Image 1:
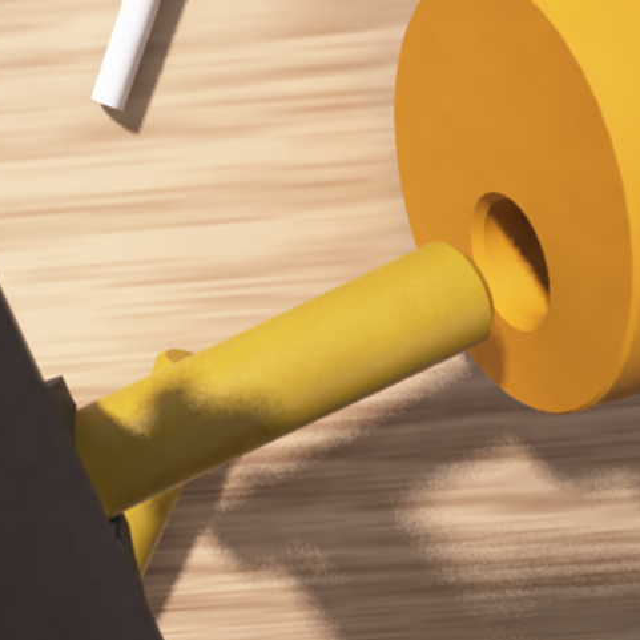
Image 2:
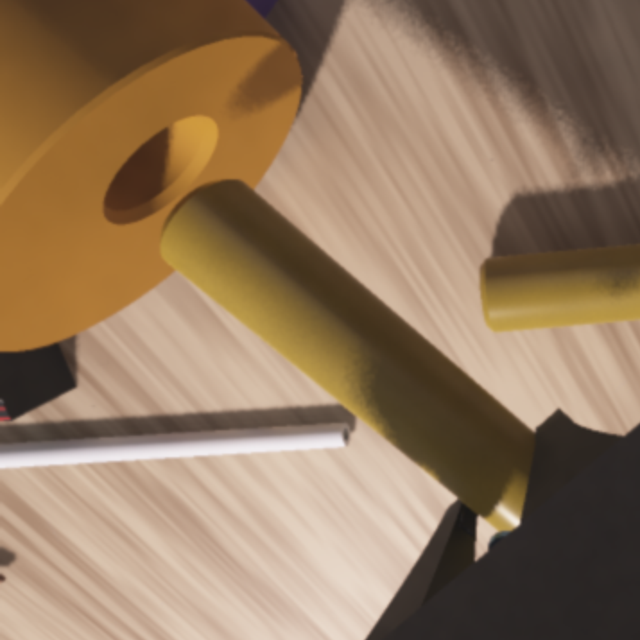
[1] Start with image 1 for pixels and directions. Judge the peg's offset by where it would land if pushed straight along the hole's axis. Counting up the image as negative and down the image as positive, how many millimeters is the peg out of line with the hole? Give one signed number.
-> +2 mm
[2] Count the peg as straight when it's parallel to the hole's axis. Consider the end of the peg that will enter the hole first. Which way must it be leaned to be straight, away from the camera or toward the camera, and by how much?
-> Toward the camera, 6°
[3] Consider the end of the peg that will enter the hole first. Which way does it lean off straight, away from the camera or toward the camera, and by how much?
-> Away from the camera, 6°
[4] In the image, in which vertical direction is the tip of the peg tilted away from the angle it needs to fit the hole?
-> Up
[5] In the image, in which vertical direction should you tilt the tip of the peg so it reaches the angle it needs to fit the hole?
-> Down
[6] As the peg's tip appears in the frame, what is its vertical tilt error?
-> Tip tilted up
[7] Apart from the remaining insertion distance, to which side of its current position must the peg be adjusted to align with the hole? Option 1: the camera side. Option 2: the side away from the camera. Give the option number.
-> 2
